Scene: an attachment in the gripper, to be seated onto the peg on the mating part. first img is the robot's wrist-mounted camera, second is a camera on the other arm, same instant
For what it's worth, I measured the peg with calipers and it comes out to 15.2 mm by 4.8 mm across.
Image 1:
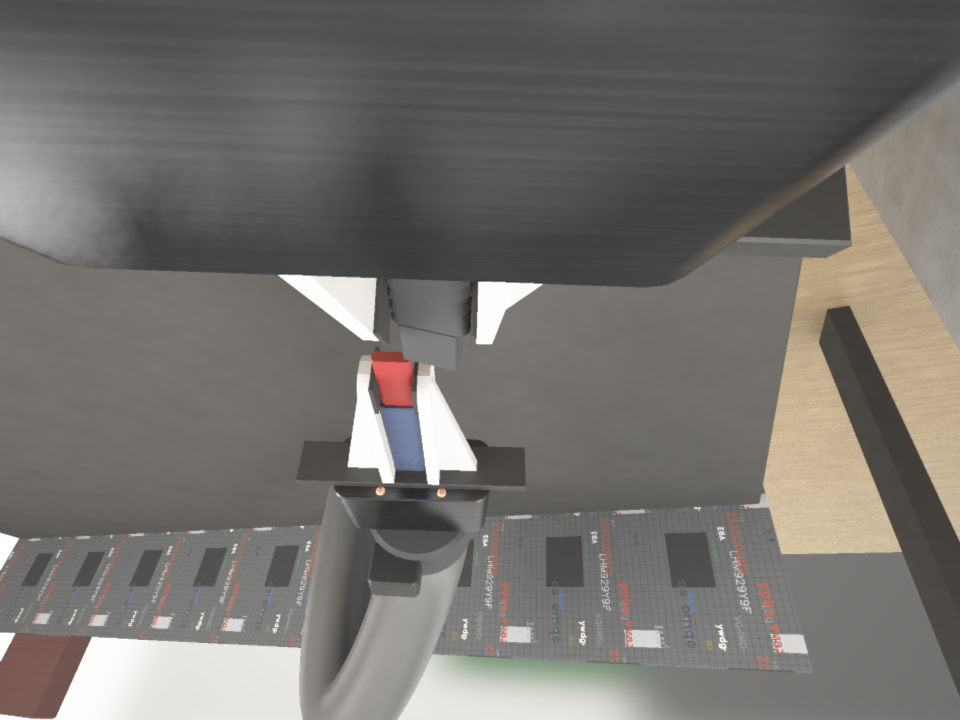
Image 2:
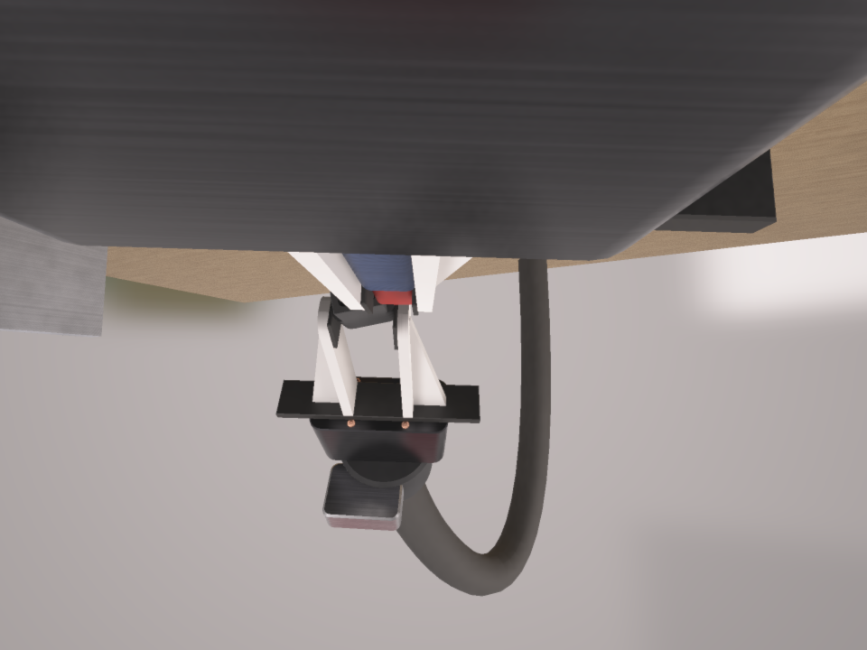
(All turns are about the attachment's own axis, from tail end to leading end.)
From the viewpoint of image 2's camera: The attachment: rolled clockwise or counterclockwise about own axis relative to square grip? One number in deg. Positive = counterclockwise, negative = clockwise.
13.2
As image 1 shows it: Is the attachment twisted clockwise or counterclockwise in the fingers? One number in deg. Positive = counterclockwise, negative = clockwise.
-13.2
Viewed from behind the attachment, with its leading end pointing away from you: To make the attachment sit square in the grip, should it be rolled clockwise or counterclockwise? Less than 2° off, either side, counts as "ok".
Counterclockwise
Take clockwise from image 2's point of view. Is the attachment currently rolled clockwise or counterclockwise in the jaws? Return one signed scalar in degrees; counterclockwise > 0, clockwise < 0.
13.2
